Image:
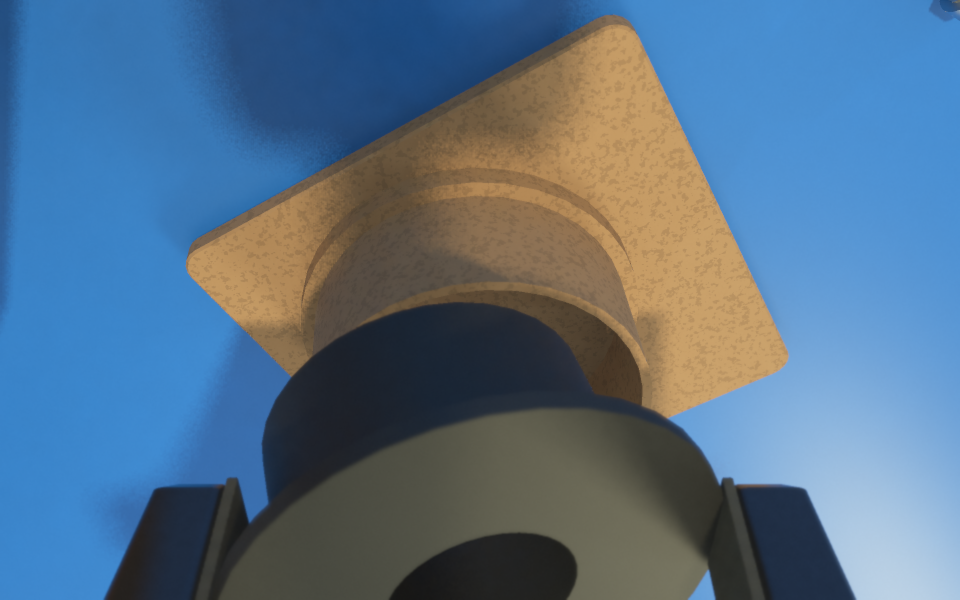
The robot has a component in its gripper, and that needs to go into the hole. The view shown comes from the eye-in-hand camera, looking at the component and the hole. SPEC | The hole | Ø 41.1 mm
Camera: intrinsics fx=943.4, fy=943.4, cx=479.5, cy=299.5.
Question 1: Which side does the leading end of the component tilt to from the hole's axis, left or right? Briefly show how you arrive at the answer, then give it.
Leading end at (429, 431)
20 mm back along its center line: (479, 586)
If it were straight, that would be at (438, 593)
The difference has a component of 40.9 px right
At about 10.9 px/mm, that's 40.9 / 10.9 = 3.8 mm
Its rear end leans asin(3.8 / 20) = 11° that way, so its leading end points left
Answer: Left
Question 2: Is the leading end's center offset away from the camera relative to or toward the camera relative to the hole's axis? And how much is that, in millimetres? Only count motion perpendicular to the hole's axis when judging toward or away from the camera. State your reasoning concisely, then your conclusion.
Leading end at (429, 431), hole at (482, 415)
Gap along the axis ≈ 12.9 mm
Pushed straight in, it lands at (424, 350)
Its miss has a component of 70.6 px toward the camera
Scale that way ≈ 5.8 px/mm
Offset = 70.6 / 5.8 = 12.2 mm
Answer: Toward, 12.2 mm
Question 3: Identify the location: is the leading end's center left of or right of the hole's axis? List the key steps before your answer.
Leading end at (429, 431), hole at (482, 415)
Gap along the axis ≈ 12.9 mm
Pushed straight in, it lands at (424, 350)
Its miss has a component of 51.8 px left
Scale that way ≈ 8.17 px/mm
Offset = 51.8 / 8.17 = 6.3 mm
Answer: Left
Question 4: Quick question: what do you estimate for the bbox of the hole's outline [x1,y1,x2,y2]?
[318, 290, 642, 516]
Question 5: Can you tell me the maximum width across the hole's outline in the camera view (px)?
324 px
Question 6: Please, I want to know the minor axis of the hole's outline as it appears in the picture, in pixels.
224 px
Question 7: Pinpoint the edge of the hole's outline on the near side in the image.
(474, 291)
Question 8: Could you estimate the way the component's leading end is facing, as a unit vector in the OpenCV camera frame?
[-0.27, -0.61, 0.74]
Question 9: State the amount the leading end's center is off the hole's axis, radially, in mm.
13.7 mm
